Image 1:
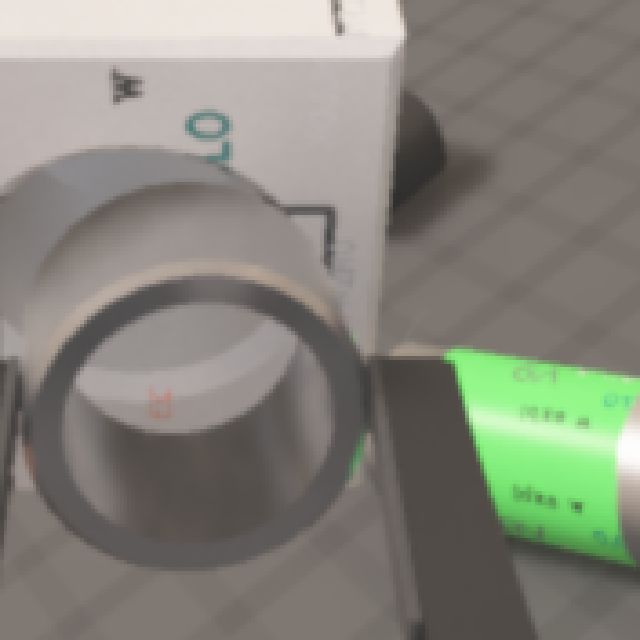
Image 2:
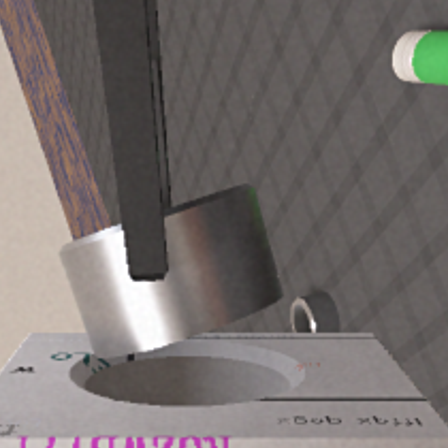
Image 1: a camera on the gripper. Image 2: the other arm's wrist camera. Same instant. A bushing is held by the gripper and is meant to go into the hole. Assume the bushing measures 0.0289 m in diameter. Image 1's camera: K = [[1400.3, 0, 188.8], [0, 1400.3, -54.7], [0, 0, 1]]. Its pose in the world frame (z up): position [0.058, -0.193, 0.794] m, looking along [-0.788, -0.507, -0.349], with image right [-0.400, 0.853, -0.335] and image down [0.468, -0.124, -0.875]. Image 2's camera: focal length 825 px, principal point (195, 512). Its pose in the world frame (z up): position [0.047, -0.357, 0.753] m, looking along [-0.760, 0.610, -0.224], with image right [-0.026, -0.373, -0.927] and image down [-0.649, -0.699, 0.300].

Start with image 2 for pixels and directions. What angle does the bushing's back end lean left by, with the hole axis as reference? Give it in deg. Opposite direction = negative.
18
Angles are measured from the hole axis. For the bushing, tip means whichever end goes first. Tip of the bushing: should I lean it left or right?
Left.
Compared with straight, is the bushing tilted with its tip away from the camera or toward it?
It's tilted with its tip toward the camera.
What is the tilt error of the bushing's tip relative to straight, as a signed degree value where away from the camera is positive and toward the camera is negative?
-6°
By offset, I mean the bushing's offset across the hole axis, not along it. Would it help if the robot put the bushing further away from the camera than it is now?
No
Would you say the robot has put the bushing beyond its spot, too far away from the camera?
Yes
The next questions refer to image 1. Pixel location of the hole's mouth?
(133, 282)
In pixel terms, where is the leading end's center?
(180, 326)
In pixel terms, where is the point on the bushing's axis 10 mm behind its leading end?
(191, 386)
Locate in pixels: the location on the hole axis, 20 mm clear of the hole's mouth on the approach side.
(126, 459)
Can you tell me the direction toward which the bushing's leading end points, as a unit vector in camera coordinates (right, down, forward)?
[-0.10, -0.25, 0.96]
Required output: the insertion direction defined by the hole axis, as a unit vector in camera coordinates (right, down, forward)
[0.00, -0.53, 0.85]
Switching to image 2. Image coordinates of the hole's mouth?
(187, 369)
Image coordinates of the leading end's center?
(188, 324)
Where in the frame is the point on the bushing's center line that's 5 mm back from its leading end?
(177, 290)
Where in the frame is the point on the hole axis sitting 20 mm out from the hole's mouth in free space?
(186, 223)
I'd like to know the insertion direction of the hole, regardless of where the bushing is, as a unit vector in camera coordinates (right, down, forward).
[0.00, 0.90, 0.43]
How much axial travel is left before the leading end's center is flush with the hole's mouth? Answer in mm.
5.5 mm
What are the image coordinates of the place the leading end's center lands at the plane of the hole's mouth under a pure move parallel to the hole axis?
(188, 361)
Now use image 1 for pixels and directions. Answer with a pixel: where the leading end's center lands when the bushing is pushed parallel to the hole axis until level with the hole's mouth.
(180, 282)
